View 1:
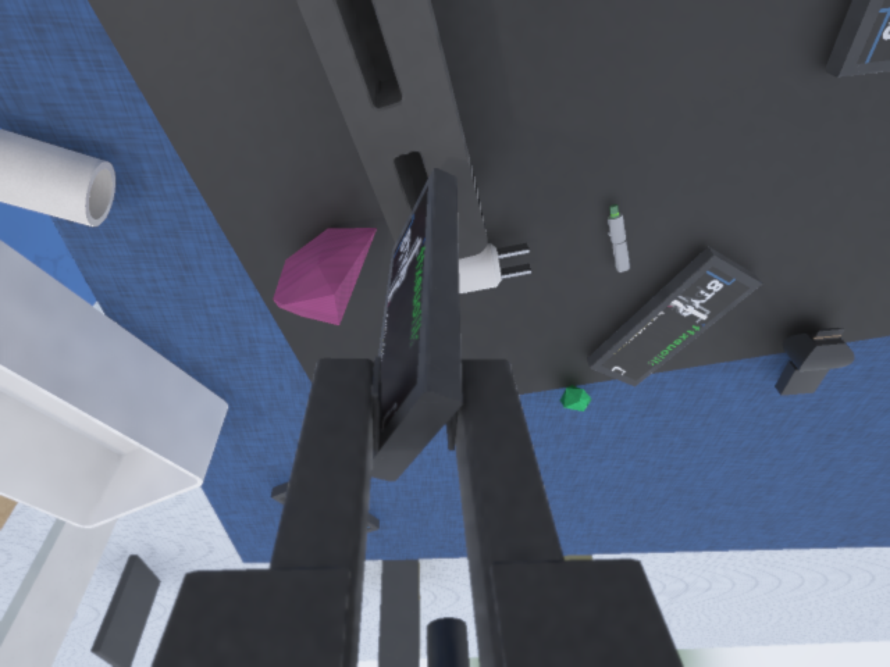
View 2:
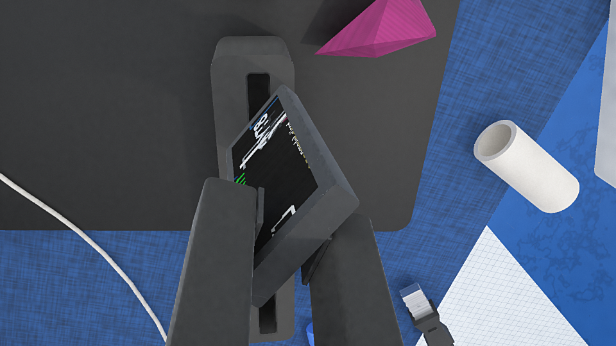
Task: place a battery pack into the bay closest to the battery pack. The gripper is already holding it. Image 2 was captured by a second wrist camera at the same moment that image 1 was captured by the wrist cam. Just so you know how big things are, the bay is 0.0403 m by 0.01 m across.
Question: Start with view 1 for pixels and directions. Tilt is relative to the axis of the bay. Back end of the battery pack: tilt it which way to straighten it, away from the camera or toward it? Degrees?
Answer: Toward the camera, 3°
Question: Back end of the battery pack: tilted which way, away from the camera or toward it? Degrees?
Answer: Away from the camera, 3°
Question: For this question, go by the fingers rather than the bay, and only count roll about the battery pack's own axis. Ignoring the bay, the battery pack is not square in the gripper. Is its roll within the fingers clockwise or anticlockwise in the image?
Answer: Clockwise
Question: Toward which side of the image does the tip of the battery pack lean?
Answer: Right
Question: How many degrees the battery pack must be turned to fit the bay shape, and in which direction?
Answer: 41° counterclockwise
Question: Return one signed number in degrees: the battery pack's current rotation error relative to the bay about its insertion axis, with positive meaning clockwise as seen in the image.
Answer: 41
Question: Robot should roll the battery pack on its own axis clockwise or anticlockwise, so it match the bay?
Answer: anticlockwise
